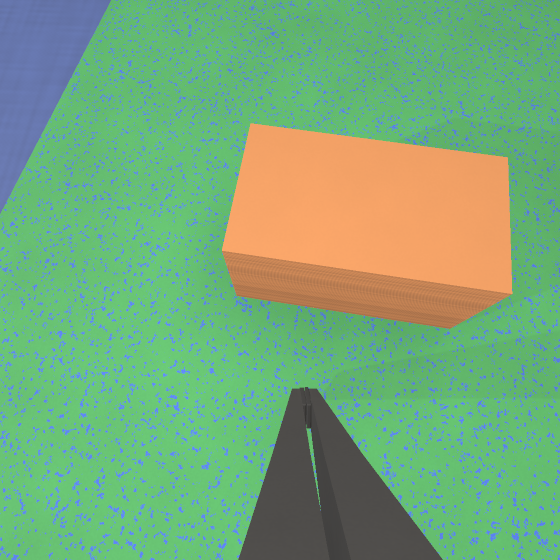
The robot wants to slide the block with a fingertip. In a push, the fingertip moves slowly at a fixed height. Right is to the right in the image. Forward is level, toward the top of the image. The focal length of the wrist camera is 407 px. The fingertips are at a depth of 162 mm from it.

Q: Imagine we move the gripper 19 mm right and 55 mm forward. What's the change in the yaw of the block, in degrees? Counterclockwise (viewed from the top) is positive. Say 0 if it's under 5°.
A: 0
